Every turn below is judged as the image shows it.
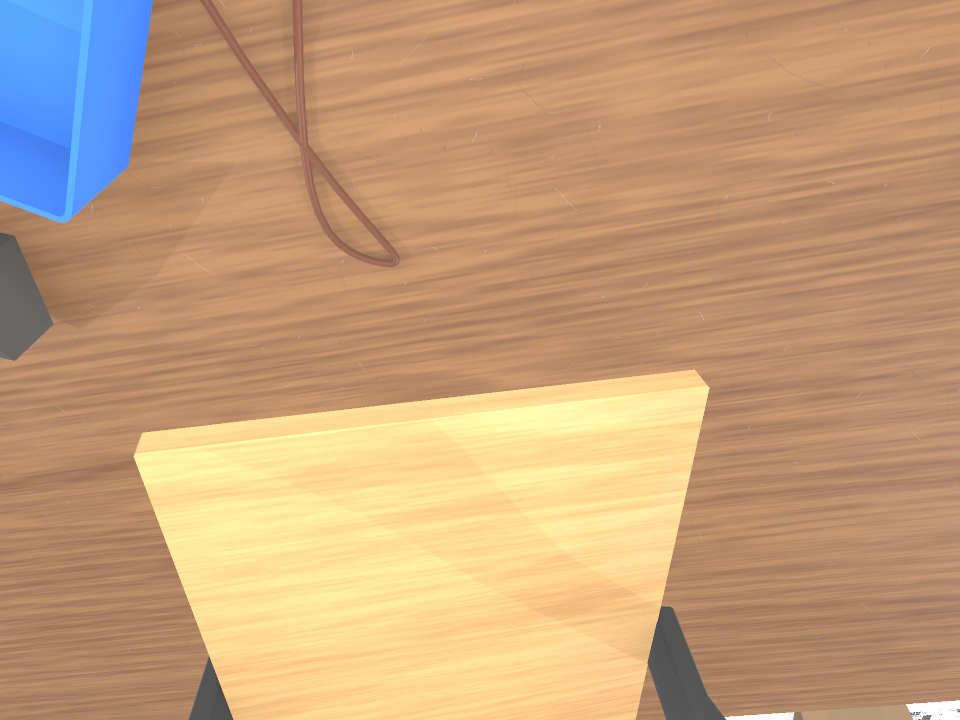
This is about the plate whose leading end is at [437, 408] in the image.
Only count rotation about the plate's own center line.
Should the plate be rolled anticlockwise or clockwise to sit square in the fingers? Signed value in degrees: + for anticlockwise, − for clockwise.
-6

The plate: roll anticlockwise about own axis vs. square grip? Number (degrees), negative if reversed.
6
